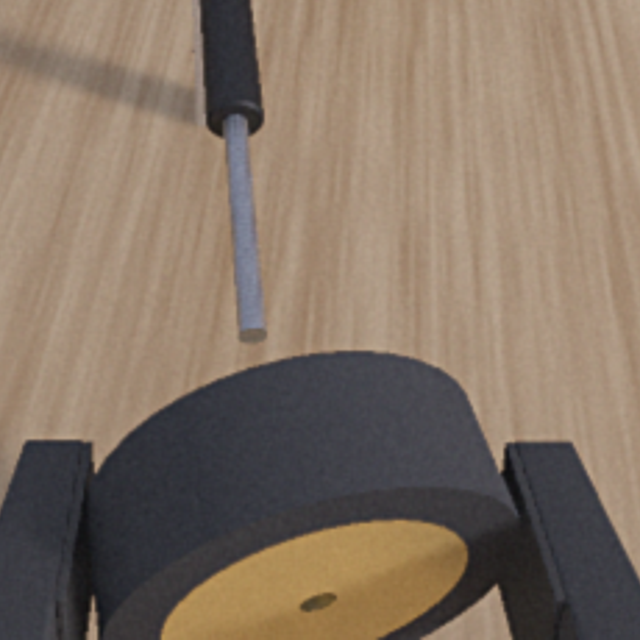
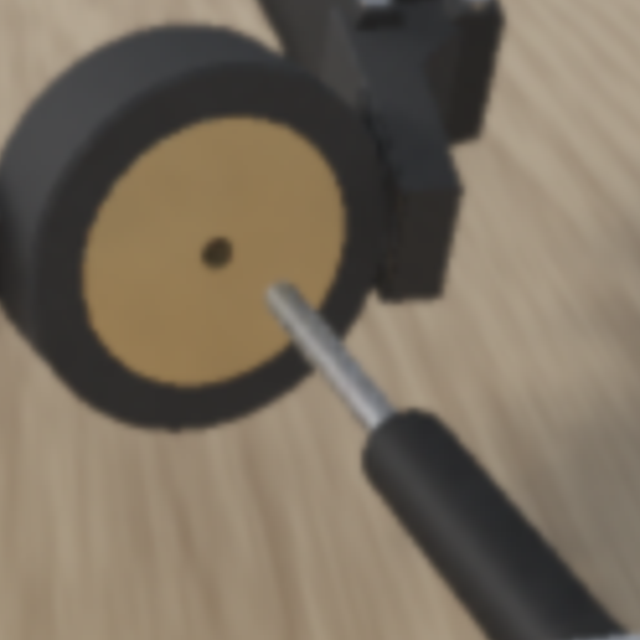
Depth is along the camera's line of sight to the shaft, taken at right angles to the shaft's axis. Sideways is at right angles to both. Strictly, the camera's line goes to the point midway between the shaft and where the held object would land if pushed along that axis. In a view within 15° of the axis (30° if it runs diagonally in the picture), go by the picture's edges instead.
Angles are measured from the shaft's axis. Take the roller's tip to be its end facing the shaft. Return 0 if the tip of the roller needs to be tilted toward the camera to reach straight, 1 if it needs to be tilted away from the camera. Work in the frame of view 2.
0
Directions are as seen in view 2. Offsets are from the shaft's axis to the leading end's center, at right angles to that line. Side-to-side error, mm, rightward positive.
-2.9 mm
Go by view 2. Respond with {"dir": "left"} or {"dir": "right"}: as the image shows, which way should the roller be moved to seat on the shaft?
{"dir": "right"}
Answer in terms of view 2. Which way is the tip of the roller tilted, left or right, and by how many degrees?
Right, 6 degrees
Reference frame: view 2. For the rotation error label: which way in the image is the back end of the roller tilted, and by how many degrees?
Left, 6°
